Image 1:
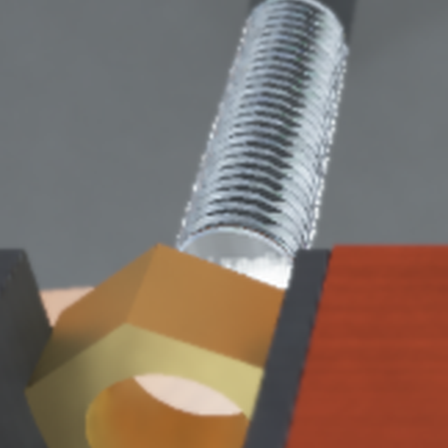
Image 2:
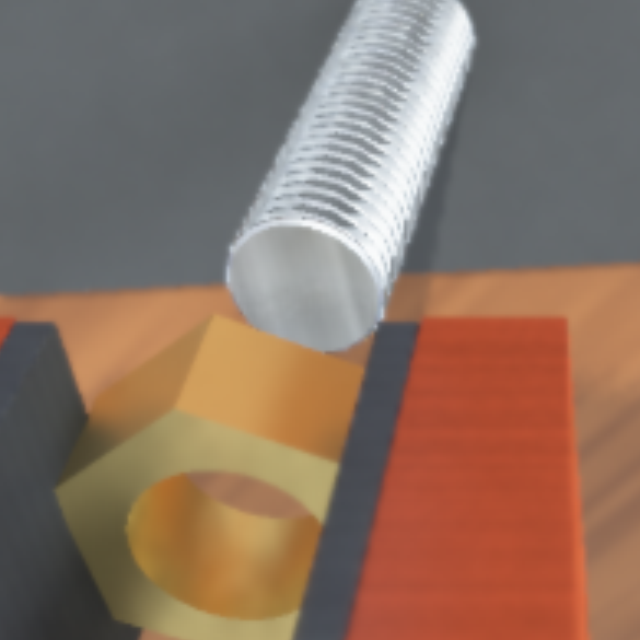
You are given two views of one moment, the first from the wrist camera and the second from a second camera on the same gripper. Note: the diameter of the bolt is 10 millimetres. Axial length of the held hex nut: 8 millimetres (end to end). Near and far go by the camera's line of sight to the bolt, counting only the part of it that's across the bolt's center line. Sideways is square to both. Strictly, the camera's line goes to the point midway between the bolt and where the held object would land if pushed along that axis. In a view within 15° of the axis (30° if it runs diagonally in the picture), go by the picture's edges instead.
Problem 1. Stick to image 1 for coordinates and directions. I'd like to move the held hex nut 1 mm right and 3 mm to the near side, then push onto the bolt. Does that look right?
No. That move goes the wrong way. Swing the held hex nut's rear end 2 degrees right, pivoting on its leading end. Move the held hex nut 1 mm right and 3 mm to the far side. Then guide it straight on.
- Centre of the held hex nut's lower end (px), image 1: (201, 356)
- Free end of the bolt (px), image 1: (236, 282)
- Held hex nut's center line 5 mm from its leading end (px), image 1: (185, 404)
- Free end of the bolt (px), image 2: (304, 290)
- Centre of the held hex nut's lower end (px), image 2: (264, 447)
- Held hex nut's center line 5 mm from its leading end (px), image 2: (245, 505)
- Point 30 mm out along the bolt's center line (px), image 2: (160, 630)
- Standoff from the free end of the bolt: 12 mm
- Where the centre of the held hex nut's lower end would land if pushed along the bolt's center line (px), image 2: (312, 330)
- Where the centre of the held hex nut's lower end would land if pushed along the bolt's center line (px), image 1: (229, 250)
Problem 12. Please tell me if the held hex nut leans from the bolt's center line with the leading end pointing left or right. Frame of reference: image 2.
Left
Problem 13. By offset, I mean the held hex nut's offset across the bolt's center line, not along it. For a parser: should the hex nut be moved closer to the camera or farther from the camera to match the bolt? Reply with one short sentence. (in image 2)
It should be moved closer to the camera.
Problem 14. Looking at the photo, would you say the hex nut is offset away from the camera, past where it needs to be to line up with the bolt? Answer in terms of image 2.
Yes
